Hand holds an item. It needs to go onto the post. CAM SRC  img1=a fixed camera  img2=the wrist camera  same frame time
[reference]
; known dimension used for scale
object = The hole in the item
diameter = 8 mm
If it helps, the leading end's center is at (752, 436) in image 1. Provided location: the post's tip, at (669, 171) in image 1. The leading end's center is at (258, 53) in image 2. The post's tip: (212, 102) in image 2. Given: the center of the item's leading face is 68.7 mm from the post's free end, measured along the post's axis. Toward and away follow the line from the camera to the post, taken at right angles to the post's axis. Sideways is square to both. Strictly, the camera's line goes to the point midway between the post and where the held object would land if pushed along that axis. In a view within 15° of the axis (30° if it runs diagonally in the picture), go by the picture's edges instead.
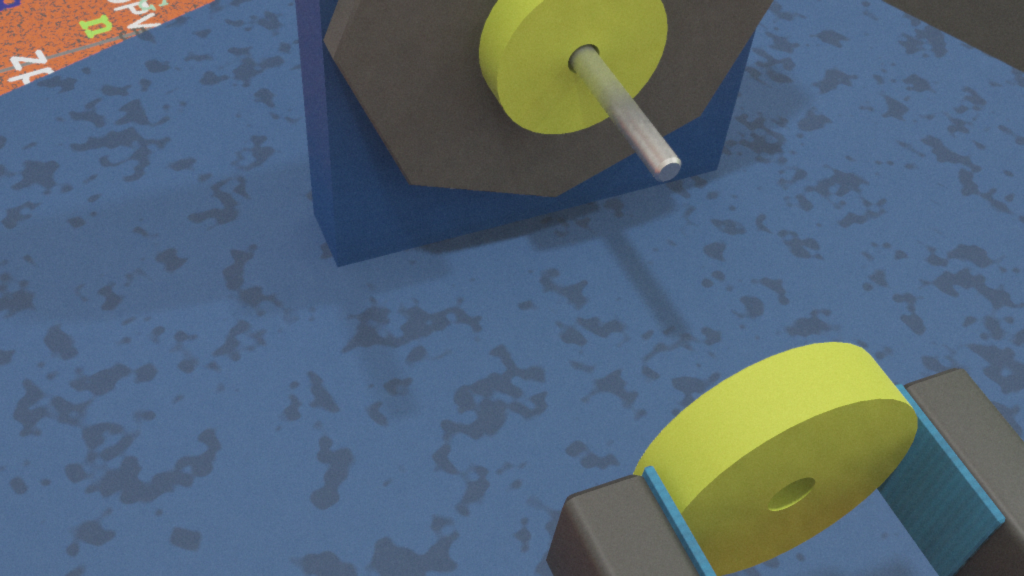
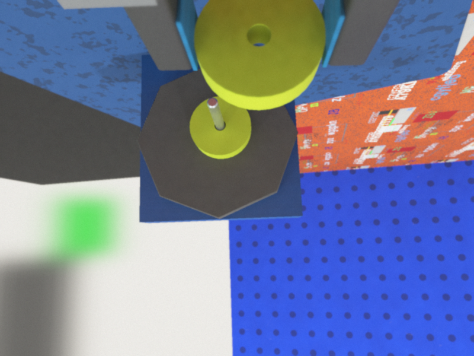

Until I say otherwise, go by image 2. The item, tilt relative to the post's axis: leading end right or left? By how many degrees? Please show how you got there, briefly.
Leading end at (258, 53)
10 mm back along its center line: (259, 36)
If it were straight, that would be at (259, 36)
The difference has a component of 0.0 px right
At about 3.07 px/mm, that's 0.0 / 3.07 = 0.0 mm
Its rear end leans asin(0.0 / 10) = 0° that way
=> 0 deg

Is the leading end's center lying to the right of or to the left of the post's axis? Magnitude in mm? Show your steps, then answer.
Leading end at (258, 53), post at (212, 102)
Gap along the axis ≈ 68.7 mm
Pushed straight on, it lands at (258, 119)
Its miss has a component of 42.3 px right
Scale that way ≈ 1.76 px/mm
Offset = 42.3 / 1.76 = 24.0 mm
=> 24.0 mm right

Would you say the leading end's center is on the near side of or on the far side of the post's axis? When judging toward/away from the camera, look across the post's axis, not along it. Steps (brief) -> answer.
Image 2: leading end at (258, 53), post at (212, 102)
Image 1: leading end at (752, 436), post at (669, 171)
Let g be the gap along the axis, d the offset away from image 2's camera, and s the offset to the right in image 2
s ≈ 24.0 mm
In image 2 it looks 10.8 mm out along the axis: 0.41 g + 0.9 d - 0.14 s = 10.8
In image 1 it looks 40.0 mm out along the axis: 0.8 g + 0.53 d - 0.28 s = 40.0
Solving: g = 68.7 mm, d = -15.6 mm
=> near side

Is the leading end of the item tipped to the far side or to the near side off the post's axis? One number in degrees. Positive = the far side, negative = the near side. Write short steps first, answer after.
If it were straight, the item would be seen about 30° from end-on
It's seen about 30° from end-on
Its rear end leans 30 - 30 = 0°
=> 0
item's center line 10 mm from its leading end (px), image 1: (788, 489)
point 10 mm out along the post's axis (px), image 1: (693, 203)
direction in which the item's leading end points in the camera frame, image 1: [-0.40, -0.70, 0.59]
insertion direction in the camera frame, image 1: [-0.40, -0.70, 0.59]
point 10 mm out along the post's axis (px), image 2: (209, 94)
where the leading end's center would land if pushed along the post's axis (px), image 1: (561, 154)
